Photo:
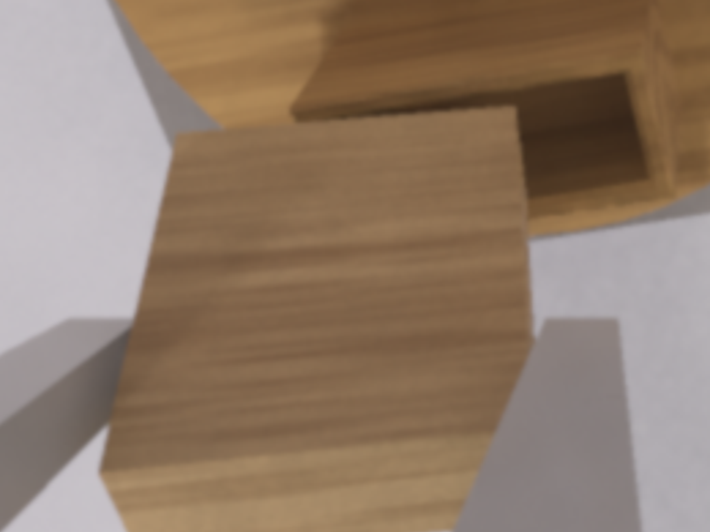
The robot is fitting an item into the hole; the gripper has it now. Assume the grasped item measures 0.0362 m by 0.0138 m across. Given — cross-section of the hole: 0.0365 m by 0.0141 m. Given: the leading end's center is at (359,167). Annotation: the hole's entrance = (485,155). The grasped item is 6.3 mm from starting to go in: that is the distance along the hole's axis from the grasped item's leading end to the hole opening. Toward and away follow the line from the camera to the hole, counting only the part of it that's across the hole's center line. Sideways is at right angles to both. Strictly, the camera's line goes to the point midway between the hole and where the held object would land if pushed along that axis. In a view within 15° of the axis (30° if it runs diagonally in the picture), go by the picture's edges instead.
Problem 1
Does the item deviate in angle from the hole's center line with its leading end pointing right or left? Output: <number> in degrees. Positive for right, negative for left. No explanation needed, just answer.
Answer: -14

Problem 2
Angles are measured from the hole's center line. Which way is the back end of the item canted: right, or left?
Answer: It's canted right.

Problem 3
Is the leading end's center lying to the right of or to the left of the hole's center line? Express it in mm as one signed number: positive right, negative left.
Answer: -12.3

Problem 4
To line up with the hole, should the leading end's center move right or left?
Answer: Right

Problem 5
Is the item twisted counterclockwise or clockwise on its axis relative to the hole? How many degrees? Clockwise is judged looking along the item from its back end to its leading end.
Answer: 10° clockwise

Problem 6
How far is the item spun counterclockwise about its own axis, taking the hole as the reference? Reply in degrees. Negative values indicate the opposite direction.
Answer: -10

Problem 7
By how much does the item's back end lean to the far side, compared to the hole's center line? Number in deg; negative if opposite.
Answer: 8

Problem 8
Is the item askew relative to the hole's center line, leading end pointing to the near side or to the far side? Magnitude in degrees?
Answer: 8° to the near side

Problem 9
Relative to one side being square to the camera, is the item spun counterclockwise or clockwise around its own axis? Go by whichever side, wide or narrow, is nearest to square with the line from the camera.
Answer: Counterclockwise

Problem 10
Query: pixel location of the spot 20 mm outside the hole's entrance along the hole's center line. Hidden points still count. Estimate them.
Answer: (454,240)

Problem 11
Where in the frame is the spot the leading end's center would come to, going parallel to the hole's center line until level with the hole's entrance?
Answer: (372,143)
